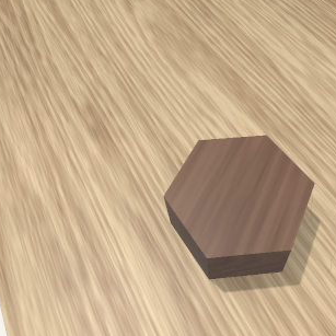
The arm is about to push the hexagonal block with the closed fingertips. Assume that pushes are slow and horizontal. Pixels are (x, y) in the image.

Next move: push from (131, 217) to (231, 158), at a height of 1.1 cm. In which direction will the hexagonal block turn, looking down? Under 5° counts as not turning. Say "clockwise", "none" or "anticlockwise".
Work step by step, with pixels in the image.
In the image, it goes mostly right.
The center of mass is at (239, 204).
The push's line passes above the center of mass.
Pushing right, above the center of mass, turns it clockwise.
Answer: clockwise
